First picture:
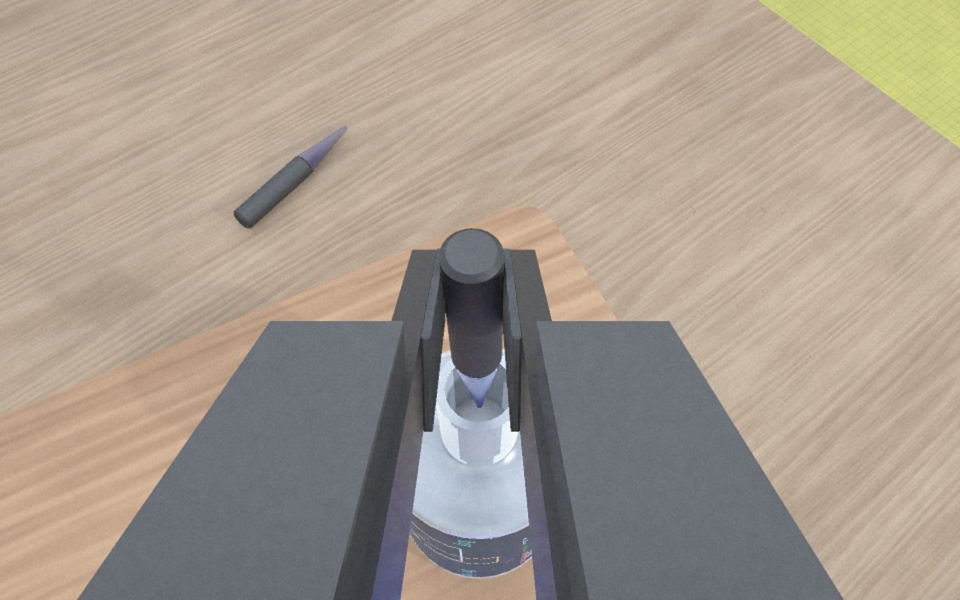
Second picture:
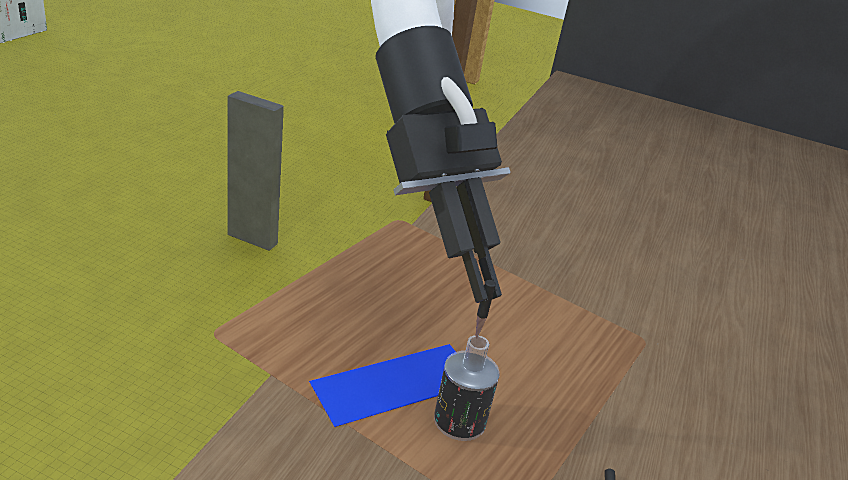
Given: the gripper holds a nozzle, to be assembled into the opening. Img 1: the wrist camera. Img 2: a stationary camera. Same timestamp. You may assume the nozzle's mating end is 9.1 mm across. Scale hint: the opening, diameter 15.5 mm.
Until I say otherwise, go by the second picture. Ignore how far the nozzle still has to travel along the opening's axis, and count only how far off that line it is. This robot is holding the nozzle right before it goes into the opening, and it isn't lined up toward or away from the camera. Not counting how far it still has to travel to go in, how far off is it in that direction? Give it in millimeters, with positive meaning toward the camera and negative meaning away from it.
-3 mm

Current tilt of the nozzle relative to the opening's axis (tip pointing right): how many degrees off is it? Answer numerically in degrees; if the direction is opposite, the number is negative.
-1

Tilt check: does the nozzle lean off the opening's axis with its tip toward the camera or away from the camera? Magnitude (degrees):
toward, 1°
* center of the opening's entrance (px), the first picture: (479, 389)
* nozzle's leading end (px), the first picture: (479, 404)
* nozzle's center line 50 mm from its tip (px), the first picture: (473, 293)
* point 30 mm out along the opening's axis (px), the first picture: (479, 329)
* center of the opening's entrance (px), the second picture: (478, 342)
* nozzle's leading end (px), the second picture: (476, 338)
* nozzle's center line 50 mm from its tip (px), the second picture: (487, 294)
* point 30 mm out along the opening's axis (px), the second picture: (484, 316)
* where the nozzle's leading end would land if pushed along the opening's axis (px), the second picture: (476, 339)
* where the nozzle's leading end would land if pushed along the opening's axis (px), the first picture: (479, 407)
